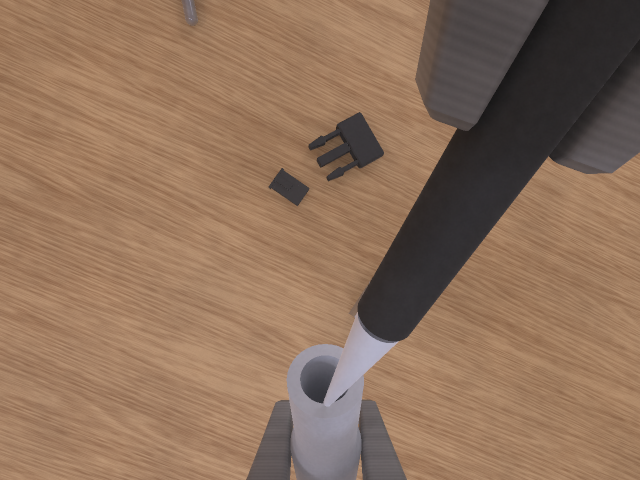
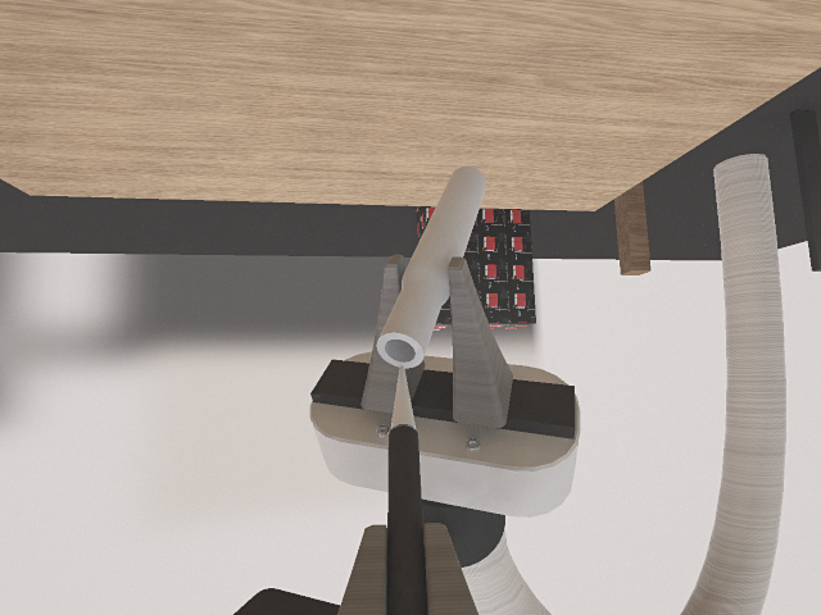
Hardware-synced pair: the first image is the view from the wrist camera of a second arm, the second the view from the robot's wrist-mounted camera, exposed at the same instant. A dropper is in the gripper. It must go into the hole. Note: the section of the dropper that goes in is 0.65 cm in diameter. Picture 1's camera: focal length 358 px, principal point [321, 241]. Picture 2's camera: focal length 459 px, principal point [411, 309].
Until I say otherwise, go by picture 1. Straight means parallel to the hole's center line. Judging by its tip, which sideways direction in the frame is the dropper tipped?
Left
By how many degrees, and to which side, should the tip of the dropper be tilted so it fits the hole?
17.5° to the right
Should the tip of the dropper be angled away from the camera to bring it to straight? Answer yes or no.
yes
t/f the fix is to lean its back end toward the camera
true
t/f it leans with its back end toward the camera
false
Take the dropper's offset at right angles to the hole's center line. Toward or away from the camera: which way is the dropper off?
Toward the camera
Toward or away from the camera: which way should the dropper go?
Away from the camera
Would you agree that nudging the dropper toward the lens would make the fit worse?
Yes
